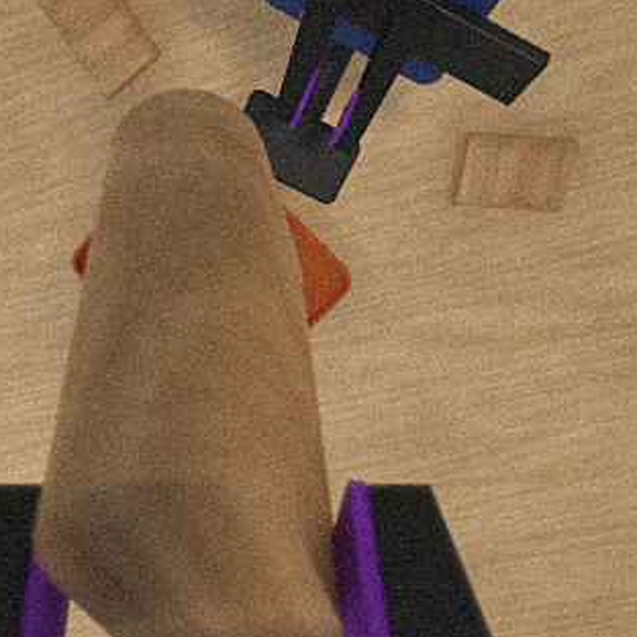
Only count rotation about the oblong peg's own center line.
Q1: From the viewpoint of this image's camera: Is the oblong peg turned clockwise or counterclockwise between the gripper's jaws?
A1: Counterclockwise
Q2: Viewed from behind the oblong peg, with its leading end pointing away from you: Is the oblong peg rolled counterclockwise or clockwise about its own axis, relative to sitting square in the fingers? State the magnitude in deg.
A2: 20° counterclockwise
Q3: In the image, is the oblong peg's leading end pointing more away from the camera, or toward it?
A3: Away
